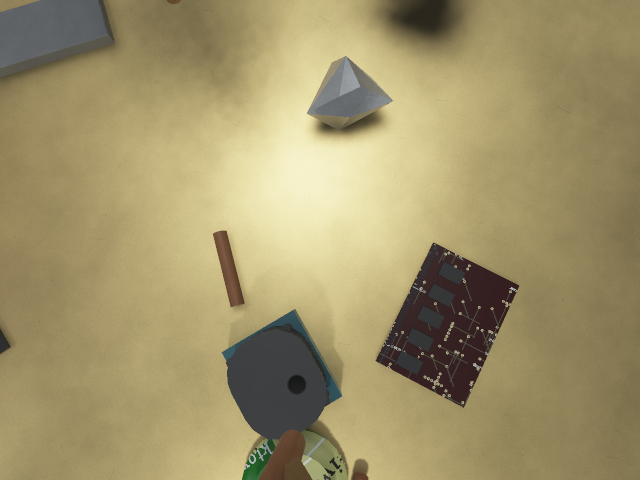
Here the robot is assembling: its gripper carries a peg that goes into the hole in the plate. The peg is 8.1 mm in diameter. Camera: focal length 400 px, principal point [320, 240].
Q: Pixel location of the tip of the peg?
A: [292, 443]
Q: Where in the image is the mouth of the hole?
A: [296, 384]
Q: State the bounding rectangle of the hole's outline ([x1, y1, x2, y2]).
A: [288, 375, 305, 393]
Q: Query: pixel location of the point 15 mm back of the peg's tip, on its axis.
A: [285, 460]
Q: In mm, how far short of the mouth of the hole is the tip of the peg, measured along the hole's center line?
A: Can't tell exactly when looking along the axis: about 60 to 81 mm. A look from the side would settle it.
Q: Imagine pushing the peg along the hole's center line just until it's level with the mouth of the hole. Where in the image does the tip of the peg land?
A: [303, 389]
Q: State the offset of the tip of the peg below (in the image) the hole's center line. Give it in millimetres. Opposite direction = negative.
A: 2.0
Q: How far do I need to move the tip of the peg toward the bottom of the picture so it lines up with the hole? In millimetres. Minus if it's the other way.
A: -2.0
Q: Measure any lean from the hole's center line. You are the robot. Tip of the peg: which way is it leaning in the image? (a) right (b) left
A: a
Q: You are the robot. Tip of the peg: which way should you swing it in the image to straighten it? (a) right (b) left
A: b
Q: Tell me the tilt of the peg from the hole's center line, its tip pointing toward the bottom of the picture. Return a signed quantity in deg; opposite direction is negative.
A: 5
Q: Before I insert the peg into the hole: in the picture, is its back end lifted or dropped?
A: Lifted
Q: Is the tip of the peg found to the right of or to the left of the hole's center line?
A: Right
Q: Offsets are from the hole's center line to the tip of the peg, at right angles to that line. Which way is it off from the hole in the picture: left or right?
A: Right
